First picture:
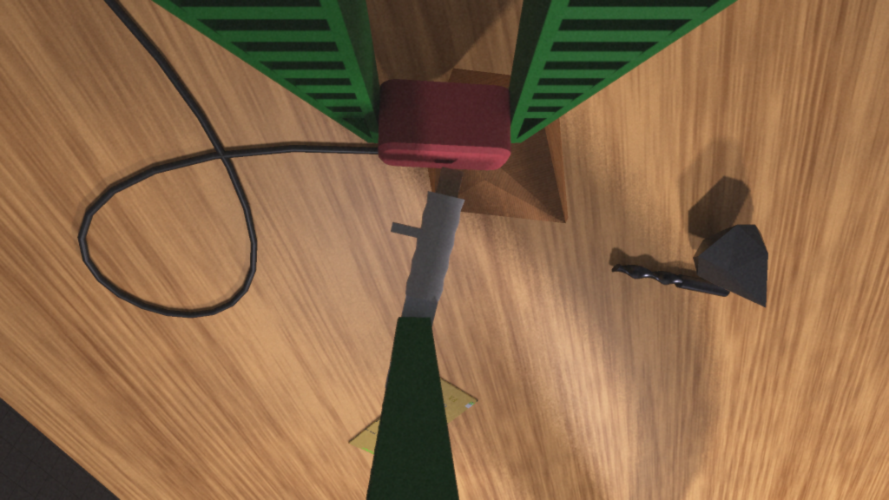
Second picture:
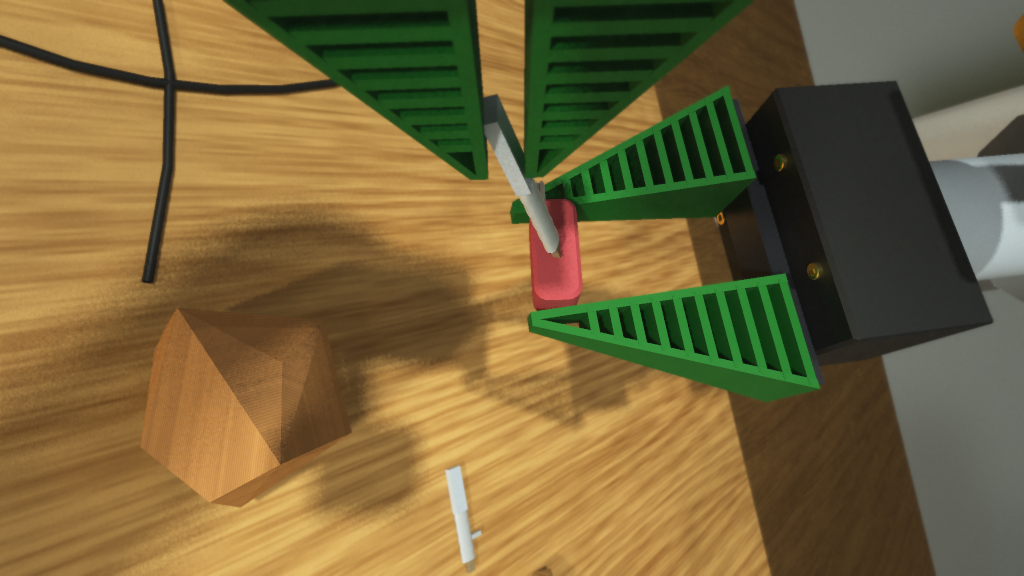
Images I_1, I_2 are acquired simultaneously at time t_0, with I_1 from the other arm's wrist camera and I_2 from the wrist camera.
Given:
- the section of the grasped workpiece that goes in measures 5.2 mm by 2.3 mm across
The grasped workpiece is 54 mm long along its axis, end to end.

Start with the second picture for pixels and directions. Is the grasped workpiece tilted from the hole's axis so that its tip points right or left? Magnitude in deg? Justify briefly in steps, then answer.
Tip at (556, 250)
50 mm back along its center line: (496, 124)
If it were straight, that would be at (573, 155)
The difference has a component of 82.1 px left
At about 5.05 px/mm, that's 82.1 / 5.05 = 16.3 mm
Its tail end leans asin(16.3 / 50) = 19° that way, so its tip points right
=> right, 19°

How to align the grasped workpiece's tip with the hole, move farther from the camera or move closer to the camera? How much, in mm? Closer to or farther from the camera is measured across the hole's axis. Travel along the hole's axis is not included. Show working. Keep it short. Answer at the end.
The second picture: tip at (556, 250), hole at (553, 246)
The first picture: tip at (452, 169), hole at (443, 161)
Let g be the gap along the axis, d the offset away from the second picture's camera, and s the offset to the right in the second picture
s ≈ 1.1 mm
In the second picture it looks -0.9 mm out along the axis: 0.38 g + 0.93 d - 0.01 s = -0.9
In the first picture it looks 1.7 mm out along the axis: 0.94 g - 0.1 d - 0.32 s = 1.7
Solving: g = 2.0 mm, d = -1.8 mm
=> farther, 1.8 mm

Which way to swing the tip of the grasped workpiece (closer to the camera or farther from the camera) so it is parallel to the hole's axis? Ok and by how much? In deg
farther, 8°

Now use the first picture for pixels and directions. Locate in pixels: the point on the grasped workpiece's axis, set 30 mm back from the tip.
(423, 293)

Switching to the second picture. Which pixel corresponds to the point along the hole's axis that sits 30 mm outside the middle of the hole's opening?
(560, 197)

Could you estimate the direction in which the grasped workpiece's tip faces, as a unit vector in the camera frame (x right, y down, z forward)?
[0.31, 0.46, 0.83]

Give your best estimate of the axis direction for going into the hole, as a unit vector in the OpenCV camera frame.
[0.01, 0.31, 0.95]

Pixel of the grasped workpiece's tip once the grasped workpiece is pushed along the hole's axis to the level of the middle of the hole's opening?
(556, 253)

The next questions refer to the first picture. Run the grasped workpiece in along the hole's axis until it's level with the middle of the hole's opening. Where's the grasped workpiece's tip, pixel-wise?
(452, 161)

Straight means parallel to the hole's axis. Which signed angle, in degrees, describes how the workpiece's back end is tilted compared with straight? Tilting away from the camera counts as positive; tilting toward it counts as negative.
+16°
